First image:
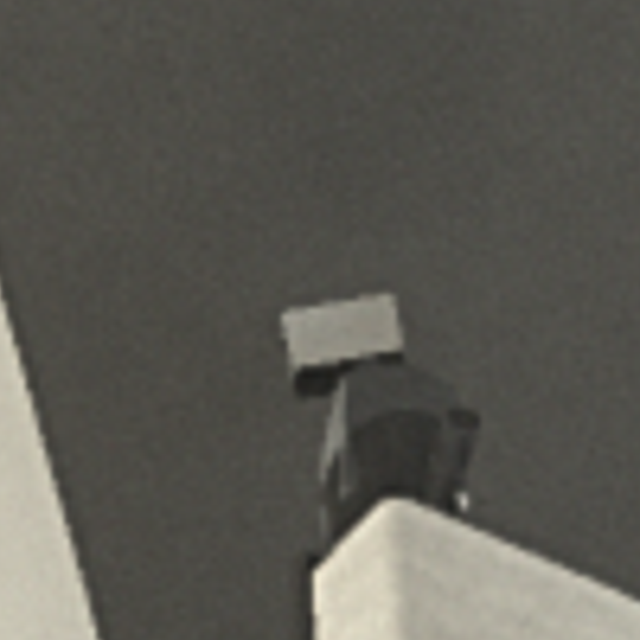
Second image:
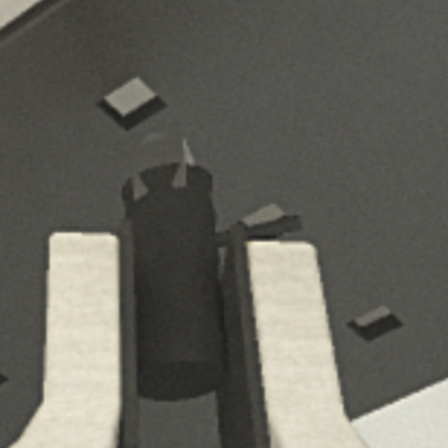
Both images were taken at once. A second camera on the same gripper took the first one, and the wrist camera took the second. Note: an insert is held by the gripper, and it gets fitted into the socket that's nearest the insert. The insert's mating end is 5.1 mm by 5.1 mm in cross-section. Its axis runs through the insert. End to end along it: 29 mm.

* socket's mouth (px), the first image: (344, 347)
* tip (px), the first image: (385, 377)
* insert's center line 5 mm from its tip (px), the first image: (390, 455)
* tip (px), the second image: (163, 138)
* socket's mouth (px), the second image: (131, 105)
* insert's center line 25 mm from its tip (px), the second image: (176, 342)
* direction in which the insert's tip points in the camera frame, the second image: [0.06, -0.66, 0.74]
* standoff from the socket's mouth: 5.2 mm
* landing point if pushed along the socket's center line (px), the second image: (156, 103)
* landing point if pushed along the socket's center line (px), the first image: (372, 308)

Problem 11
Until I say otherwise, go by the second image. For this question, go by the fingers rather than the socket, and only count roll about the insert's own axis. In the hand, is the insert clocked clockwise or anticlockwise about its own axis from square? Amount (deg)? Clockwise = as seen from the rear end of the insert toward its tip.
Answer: anticlockwise, 22°

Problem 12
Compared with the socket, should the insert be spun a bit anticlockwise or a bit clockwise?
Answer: anticlockwise

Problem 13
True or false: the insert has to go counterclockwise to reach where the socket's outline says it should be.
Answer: True.

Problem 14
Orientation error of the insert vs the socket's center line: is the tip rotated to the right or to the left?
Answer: right

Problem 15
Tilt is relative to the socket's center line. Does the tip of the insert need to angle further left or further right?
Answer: Further left

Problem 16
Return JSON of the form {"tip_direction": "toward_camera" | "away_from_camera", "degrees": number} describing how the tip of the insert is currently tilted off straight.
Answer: {"tip_direction": "away_from_camera", "degrees": 2}

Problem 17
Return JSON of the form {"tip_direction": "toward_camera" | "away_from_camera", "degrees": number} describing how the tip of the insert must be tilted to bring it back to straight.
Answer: {"tip_direction": "toward_camera", "degrees": 2}

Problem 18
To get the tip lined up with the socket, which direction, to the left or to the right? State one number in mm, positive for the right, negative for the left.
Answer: -2.6

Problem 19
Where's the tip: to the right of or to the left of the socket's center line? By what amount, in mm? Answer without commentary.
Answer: right, 2.6 mm

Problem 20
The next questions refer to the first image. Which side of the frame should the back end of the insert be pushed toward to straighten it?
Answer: Right

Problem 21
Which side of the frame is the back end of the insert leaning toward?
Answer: Left
